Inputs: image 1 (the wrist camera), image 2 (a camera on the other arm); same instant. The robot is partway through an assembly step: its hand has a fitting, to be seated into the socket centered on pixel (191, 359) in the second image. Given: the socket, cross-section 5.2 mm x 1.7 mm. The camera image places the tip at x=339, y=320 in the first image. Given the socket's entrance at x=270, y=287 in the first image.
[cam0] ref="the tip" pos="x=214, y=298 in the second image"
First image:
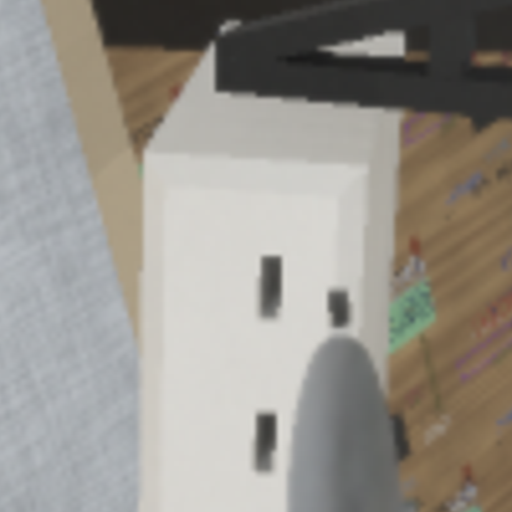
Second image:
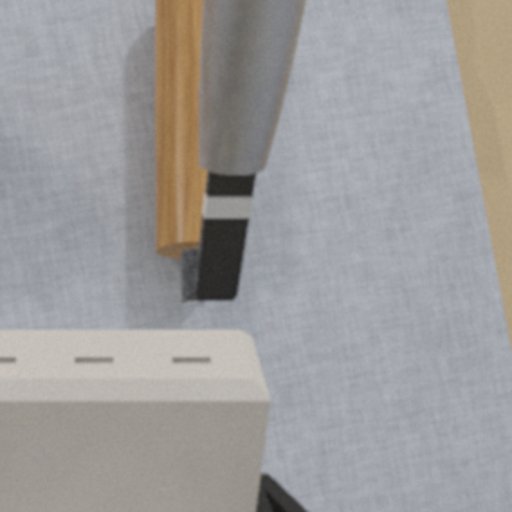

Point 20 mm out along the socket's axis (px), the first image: x=240, y=369
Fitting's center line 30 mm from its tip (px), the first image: x=342, y=454
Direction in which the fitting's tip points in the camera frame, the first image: [-0.02, -0.39, 0.92]
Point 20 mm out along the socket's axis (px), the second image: x=202, y=209
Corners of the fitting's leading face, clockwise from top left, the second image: x=196, y=295, x=231, y=295, x=233, y=301, x=198, y=301
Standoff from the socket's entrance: 11.7 mm
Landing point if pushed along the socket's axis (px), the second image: x=207, y=384
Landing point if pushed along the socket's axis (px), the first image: x=351, y=275

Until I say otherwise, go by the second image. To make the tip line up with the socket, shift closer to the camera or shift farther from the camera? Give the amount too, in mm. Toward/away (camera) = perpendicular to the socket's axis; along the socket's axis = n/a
Farther, 6.1 mm

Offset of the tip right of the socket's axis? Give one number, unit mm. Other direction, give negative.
2.2

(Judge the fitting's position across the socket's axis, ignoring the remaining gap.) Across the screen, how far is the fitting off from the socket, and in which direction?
2.2 mm to the right

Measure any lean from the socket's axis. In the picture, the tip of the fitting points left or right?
left

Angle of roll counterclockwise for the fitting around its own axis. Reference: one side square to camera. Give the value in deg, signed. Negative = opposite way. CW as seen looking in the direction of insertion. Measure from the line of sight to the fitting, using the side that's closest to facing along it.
13

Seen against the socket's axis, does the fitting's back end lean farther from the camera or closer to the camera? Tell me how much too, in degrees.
Closer, 5°

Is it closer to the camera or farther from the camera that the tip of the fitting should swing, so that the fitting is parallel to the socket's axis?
Closer

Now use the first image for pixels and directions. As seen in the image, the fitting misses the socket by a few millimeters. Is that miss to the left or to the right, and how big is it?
To the right, 5.7 mm

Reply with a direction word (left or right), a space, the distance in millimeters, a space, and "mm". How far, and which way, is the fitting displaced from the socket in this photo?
right 5.7 mm
